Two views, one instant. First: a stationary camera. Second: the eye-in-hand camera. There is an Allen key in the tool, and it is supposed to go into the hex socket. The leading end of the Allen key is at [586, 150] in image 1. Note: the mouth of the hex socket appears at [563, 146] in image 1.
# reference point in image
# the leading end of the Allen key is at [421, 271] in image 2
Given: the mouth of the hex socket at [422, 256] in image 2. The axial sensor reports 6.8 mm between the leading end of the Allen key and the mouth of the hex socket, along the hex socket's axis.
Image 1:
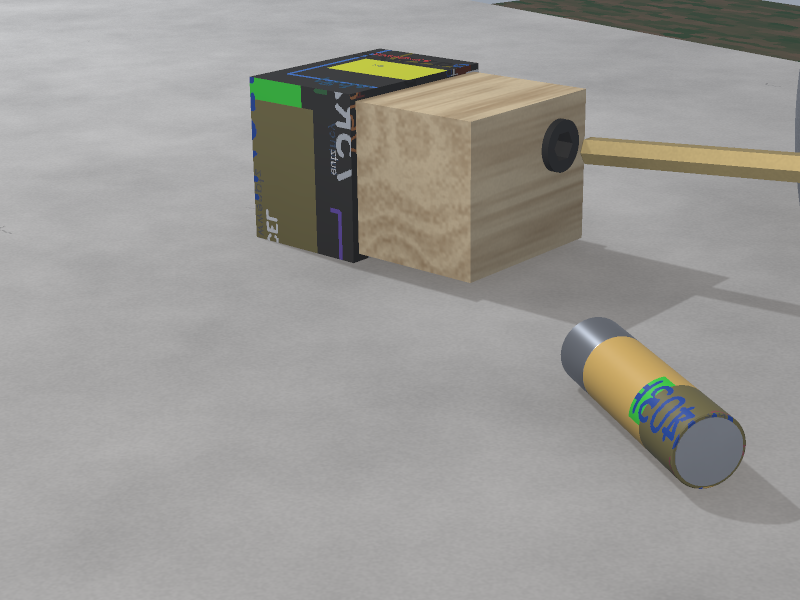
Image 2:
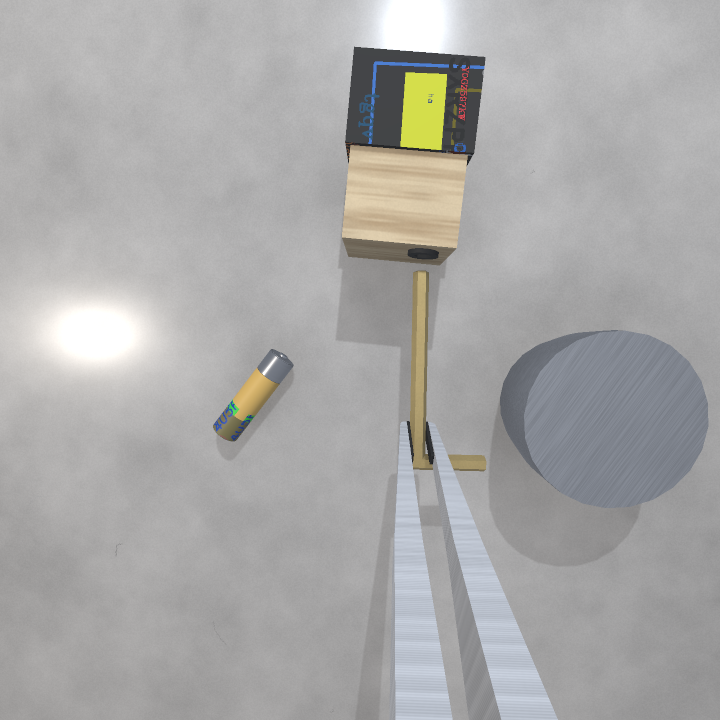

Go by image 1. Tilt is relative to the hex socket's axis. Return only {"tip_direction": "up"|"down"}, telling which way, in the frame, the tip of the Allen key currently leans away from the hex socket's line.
{"tip_direction": "down"}

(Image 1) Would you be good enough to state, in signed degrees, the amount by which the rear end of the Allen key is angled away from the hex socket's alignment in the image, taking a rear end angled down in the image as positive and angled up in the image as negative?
-5°

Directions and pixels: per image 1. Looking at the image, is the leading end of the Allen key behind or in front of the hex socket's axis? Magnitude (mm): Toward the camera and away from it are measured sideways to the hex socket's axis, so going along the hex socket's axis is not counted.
0 mm
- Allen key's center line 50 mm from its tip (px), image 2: [418, 386]
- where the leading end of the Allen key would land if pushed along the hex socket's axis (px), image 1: [563, 146]
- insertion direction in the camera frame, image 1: [-0.75, -0.21, 0.62]
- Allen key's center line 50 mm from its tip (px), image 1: [780, 166]
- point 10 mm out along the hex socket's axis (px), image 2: [420, 279]
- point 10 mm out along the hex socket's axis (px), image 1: [597, 152]
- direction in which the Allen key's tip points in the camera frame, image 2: [0.02, -1.00, -0.01]

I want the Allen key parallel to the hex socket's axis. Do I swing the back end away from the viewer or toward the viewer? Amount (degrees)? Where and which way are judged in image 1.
toward, 4°

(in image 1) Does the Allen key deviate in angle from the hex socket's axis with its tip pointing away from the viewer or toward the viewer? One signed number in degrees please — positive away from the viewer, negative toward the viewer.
-4
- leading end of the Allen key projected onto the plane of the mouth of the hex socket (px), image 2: [422, 256]

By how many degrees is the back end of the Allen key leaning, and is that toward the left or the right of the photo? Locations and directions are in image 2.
5°, toward the right.

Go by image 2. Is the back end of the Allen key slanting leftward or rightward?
It slants rightward.
